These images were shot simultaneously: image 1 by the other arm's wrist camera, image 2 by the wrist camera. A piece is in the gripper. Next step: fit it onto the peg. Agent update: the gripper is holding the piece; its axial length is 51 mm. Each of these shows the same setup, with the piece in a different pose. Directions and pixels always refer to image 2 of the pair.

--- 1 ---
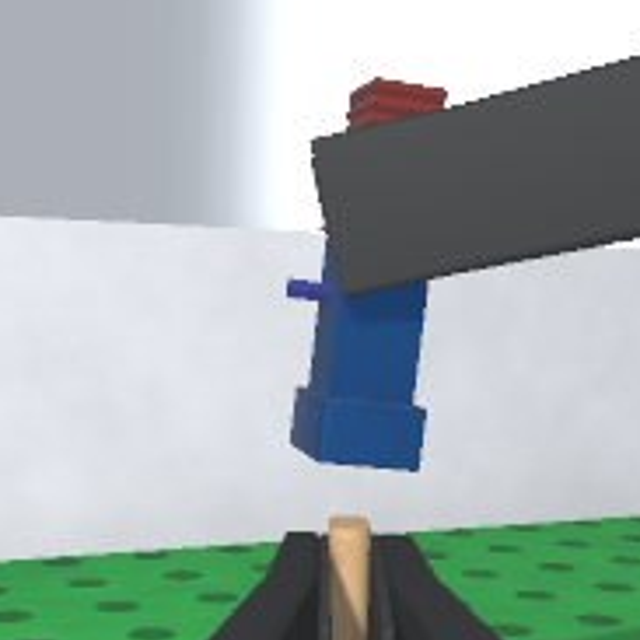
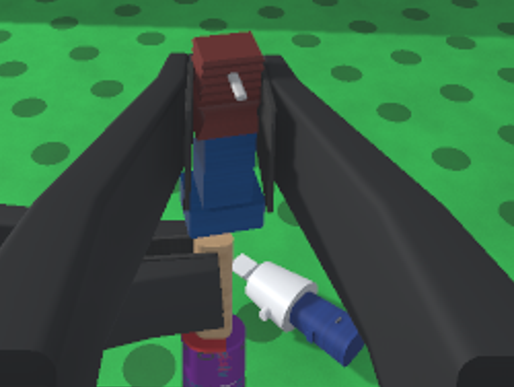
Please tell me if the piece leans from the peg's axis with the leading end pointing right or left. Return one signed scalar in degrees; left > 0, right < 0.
1.5
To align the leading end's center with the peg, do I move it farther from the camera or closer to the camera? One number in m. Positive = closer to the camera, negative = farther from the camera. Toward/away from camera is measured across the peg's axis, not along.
-0.0001
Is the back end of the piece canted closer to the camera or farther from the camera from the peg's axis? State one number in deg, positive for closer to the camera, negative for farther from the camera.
5.4
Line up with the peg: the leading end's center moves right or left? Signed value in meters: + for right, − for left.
-0.0018
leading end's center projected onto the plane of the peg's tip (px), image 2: (220, 238)

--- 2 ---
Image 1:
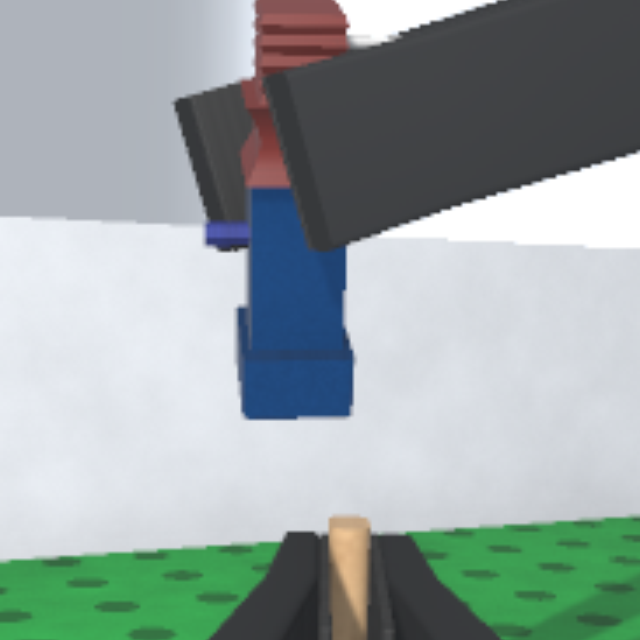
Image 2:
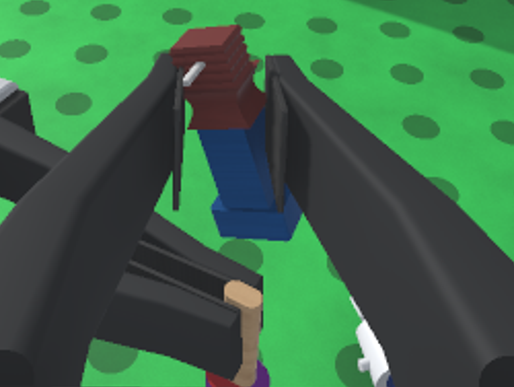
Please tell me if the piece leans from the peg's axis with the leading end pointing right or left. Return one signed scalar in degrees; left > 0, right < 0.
-18.9
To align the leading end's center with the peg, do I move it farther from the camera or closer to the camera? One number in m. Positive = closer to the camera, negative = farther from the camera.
0.0076
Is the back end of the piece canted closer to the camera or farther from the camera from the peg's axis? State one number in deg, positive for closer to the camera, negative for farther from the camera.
-8.4
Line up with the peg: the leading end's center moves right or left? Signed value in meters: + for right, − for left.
-0.0037
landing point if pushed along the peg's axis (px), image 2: (259, 270)

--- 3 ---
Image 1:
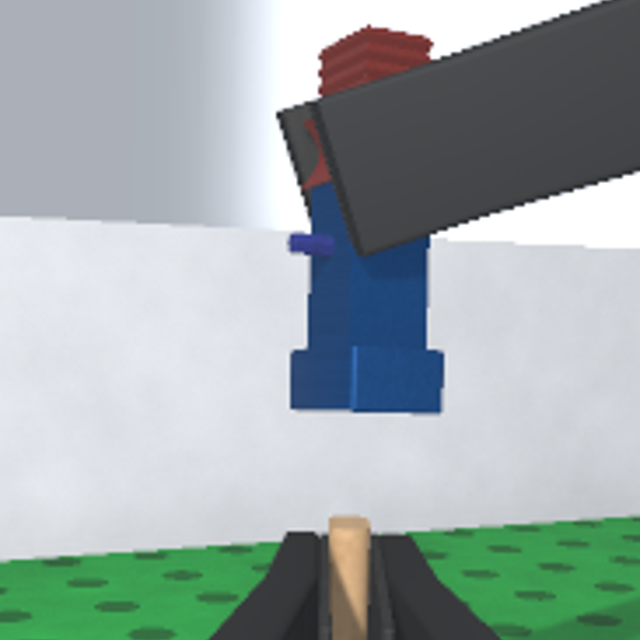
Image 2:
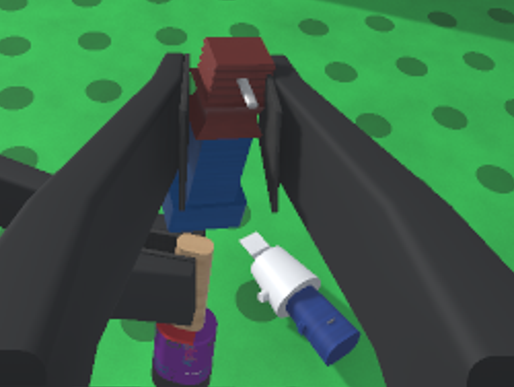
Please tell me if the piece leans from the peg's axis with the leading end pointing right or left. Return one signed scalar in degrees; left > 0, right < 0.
6.0
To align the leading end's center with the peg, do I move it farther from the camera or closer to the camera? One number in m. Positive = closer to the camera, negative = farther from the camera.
-0.0015
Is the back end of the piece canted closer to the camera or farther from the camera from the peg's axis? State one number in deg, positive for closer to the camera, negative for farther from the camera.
1.1
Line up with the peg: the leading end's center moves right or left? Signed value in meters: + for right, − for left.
0.0002
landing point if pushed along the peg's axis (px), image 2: (194, 248)

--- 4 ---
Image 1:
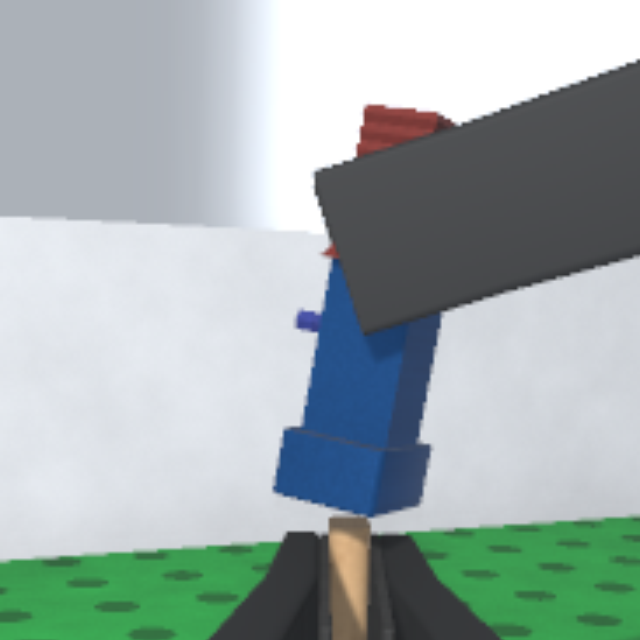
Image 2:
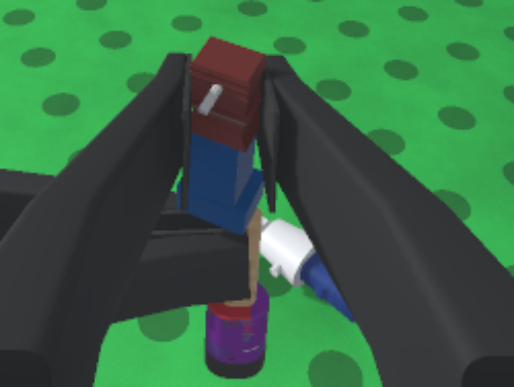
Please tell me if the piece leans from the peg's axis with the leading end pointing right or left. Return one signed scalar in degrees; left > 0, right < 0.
0.9
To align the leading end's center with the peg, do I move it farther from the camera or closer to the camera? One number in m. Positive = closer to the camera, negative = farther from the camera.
0.0000
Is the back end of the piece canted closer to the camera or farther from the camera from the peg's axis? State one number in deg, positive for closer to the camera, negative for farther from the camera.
8.7
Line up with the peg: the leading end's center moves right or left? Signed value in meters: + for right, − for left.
0.0063
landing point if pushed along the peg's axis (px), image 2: (219, 212)
